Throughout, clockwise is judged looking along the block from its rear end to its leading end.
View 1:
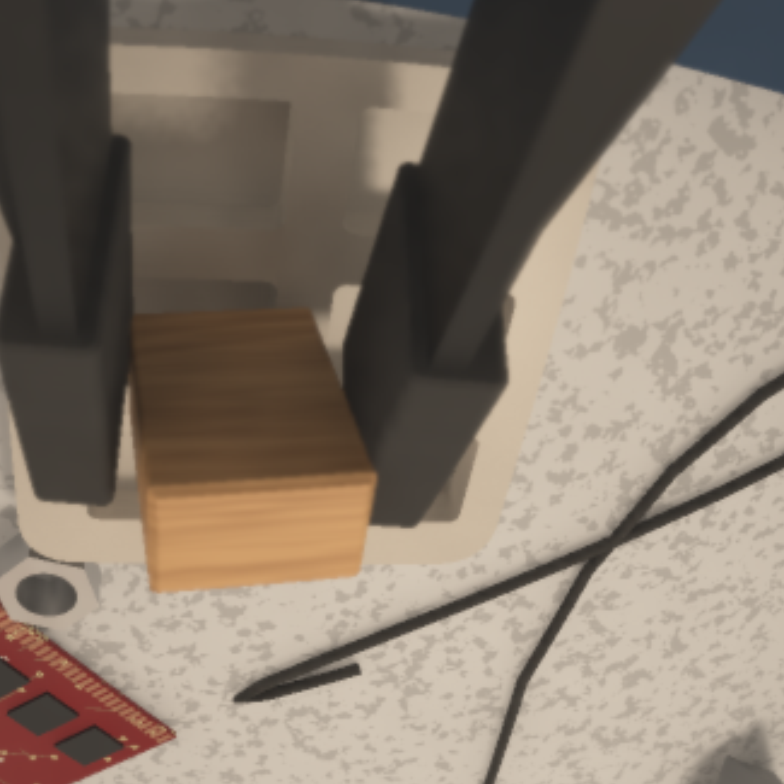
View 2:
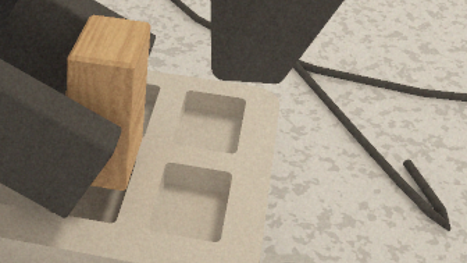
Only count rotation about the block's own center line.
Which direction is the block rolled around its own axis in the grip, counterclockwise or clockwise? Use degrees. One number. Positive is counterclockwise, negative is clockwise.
2

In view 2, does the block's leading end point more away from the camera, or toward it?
Away

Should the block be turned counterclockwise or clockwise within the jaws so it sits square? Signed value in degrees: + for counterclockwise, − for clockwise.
-2
